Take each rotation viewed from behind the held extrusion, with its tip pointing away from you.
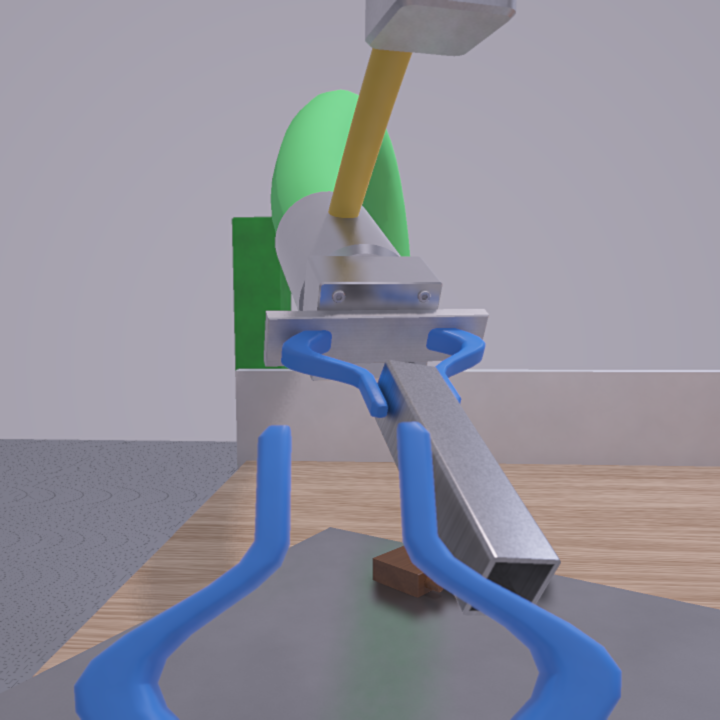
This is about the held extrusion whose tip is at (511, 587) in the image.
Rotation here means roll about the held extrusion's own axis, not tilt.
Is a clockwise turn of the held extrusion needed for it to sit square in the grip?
Yes
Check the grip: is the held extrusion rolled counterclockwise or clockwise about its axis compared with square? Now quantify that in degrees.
Counterclockwise, 11°
